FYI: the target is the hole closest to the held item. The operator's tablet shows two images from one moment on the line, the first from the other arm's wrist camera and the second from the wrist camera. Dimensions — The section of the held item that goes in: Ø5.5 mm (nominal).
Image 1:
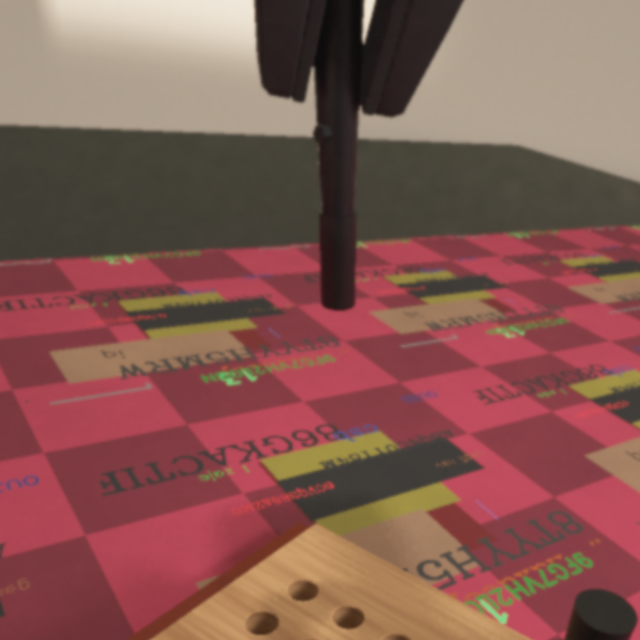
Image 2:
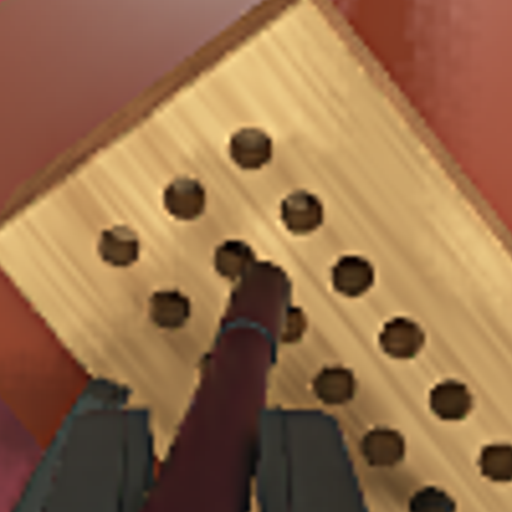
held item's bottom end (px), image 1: (338, 304)
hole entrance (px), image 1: (302, 589)
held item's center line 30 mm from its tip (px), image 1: (337, 92)
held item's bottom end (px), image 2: (263, 287)
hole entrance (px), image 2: (250, 148)
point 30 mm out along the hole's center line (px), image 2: (241, 217)
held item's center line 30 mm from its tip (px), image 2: (218, 441)
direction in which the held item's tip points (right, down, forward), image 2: [0.15, -0.17, 0.97]
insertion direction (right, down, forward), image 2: [0.07, -0.16, 0.99]
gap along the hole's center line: 58.1 mm
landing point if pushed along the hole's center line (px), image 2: (273, 133)
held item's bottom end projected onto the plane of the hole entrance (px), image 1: (316, 580)

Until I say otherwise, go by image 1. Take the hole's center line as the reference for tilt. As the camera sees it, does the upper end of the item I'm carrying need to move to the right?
Yes

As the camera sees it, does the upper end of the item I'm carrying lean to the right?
No

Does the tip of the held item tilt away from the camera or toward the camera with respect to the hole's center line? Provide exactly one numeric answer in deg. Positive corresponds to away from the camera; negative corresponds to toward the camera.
2.4

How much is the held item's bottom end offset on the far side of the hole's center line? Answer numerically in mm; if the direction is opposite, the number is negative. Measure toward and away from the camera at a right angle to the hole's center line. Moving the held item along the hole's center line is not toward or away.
2.9

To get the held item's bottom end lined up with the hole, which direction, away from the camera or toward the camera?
toward

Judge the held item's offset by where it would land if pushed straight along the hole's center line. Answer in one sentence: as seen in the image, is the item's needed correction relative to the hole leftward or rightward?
Its needed correction is leftward.

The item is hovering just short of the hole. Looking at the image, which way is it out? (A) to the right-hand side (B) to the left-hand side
A
